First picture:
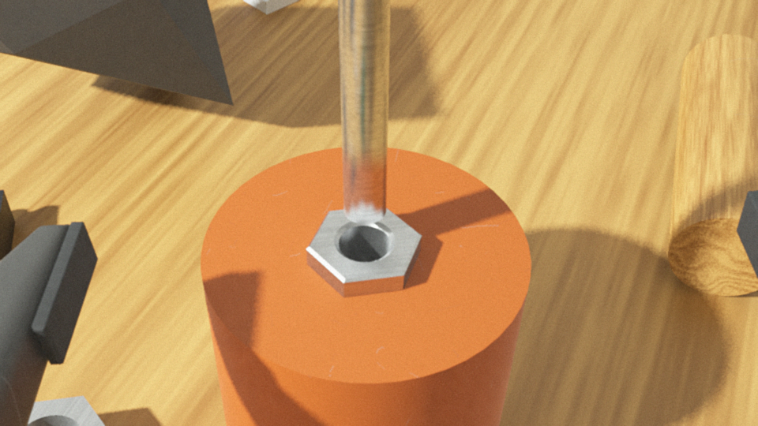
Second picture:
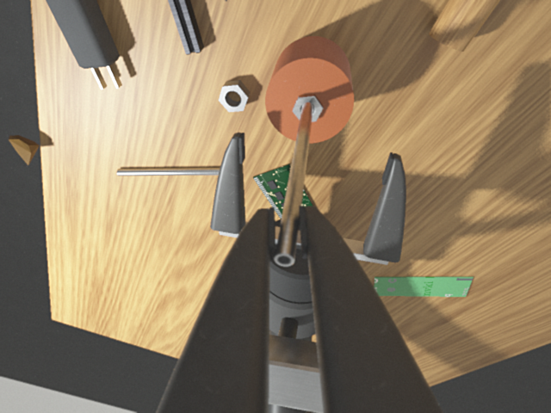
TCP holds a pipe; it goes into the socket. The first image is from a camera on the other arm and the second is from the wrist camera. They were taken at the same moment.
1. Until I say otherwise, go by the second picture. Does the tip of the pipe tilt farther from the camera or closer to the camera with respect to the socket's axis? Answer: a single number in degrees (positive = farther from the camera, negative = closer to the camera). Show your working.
If it were straight, the pipe would be seen about 25° from end-on
It's seen about 25° from end-on
Its tail end leans 25 - 25 = 0°
Answer: 0

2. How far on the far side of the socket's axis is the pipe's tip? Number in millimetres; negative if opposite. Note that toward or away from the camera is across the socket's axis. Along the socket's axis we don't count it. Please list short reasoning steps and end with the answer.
The second picture: tip at [307, 107], socket at [307, 110]
The first picture: tip at [365, 209], socket at [364, 240]
Let g be the gap along the axis, d the offset away from the second picture's camera, and s the offset to the right in the second picture
s ≈ 0.0 mm
In the second picture it looks -1.5 mm out along the axis: 0.43 g + 0.9 d = -1.5
In the first picture it looks 4.9 mm out along the axis: 0.71 g - 0.7 d = 4.9
Solving: g = 3.6 mm, d = -3.4 mm
Answer: -3.4

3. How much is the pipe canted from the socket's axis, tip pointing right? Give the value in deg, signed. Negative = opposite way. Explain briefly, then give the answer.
Tip at [307, 107]
50 mm back along its center line: [300, 154]
If it were straight, that would be at [302, 154]
The difference has a component of 1.9 px left
At about 2.12 px/mm, that's 1.9 / 2.12 = 0.9 mm
Its tail end leans asin(0.9 / 50) = 1° that way, so its tip points right
Answer: 1

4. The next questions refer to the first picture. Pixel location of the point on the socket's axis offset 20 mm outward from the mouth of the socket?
[366, 141]

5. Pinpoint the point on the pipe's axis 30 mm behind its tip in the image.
[364, 46]

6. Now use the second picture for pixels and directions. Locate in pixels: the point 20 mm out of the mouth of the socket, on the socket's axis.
[305, 126]

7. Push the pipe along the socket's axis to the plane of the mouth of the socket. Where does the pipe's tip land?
[308, 105]

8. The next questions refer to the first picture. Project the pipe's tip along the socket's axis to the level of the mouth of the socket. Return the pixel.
[364, 225]
